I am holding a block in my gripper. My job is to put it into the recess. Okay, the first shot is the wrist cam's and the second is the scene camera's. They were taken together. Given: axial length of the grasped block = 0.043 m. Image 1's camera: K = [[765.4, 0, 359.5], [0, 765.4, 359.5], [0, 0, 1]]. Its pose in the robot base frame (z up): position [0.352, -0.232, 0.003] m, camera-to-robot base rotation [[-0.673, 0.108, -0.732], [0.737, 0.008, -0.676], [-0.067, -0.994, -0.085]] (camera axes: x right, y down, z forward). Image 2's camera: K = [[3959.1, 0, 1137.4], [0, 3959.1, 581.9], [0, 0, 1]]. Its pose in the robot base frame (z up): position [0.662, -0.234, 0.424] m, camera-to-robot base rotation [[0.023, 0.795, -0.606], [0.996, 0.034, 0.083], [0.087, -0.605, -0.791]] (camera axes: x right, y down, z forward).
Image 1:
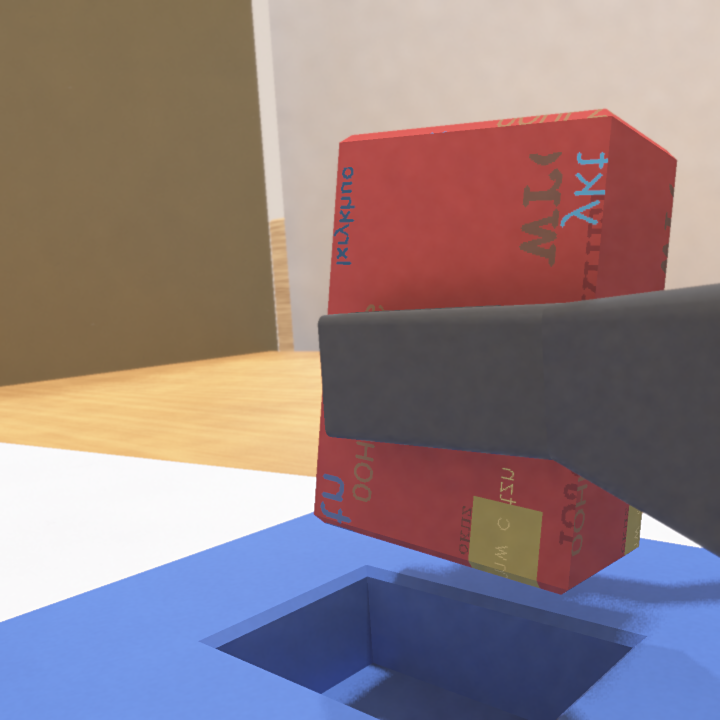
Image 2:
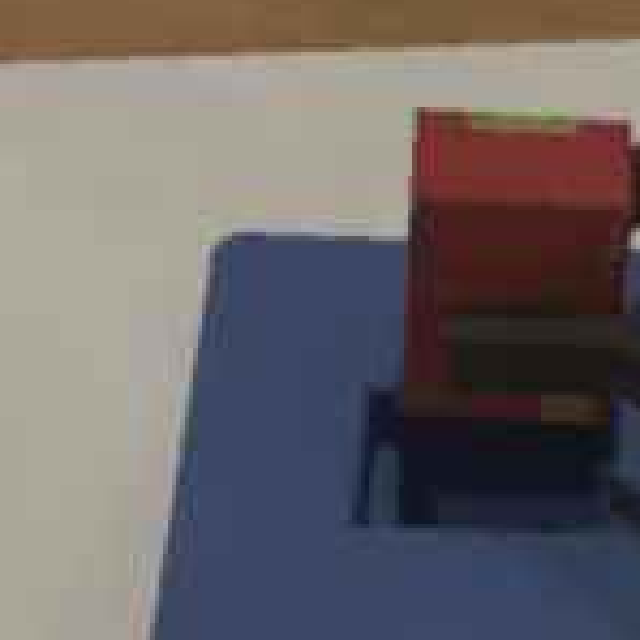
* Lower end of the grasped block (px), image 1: (472, 538)
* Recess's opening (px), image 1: (414, 638)
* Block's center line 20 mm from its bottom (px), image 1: (487, 357)
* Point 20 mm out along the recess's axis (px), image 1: (402, 451)
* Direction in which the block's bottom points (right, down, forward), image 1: [-0.07, 1.00, 0.07]
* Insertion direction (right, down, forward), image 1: [0.07, 0.99, 0.08]
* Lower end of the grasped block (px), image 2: (505, 376)
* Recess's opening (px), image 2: (487, 457)
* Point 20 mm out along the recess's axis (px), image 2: (481, 369)
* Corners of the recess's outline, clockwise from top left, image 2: (370, 386), (616, 396), (606, 529), (354, 520)
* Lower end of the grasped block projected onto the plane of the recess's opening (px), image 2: (507, 415)
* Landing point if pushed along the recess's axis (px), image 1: (476, 616)
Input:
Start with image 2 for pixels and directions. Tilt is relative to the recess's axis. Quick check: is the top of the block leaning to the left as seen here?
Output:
No.
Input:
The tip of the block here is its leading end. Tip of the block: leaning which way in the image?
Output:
Left
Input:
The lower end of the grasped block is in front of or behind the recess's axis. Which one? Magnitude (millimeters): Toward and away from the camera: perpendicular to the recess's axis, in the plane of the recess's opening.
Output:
7.7 mm behind
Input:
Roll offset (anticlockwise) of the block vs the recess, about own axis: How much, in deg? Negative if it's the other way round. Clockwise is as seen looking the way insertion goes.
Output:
4.2
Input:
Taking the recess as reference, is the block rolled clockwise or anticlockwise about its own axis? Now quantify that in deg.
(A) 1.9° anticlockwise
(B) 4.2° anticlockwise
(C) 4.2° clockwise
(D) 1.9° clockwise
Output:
B
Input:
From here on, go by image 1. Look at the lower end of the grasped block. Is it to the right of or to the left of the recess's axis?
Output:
Right
